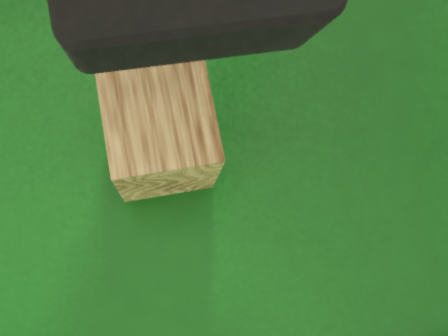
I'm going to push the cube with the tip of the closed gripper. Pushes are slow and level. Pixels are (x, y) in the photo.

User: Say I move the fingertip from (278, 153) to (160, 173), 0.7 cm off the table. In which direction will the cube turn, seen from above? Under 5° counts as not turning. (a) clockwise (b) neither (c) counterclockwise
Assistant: a
